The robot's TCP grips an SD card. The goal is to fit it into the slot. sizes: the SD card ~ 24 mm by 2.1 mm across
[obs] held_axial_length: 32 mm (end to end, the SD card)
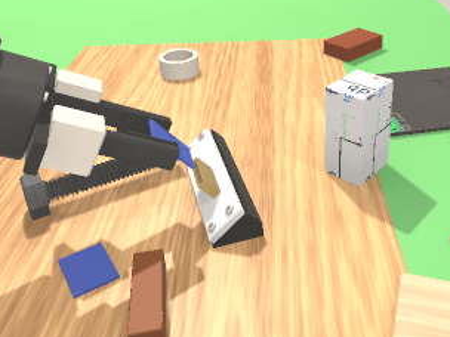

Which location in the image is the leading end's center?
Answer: (190, 158)
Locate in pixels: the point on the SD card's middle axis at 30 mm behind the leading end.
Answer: (153, 130)
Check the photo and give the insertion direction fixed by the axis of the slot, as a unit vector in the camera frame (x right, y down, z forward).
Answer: [0.62, 0.59, 0.52]
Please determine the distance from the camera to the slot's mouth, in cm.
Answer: 34.2 cm
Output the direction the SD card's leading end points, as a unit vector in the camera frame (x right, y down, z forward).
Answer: [0.62, 0.61, 0.50]
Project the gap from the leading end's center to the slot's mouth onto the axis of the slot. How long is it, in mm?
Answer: 9.9 mm
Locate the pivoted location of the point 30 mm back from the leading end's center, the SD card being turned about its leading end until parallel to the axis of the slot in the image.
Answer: (153, 131)
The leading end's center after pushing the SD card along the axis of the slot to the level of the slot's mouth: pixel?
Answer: (202, 166)
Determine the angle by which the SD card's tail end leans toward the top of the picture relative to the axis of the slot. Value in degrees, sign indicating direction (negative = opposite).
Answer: 1
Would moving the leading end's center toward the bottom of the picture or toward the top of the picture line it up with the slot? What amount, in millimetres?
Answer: down, 4.2 mm
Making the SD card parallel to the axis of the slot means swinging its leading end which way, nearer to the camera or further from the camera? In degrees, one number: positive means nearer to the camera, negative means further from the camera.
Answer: -1
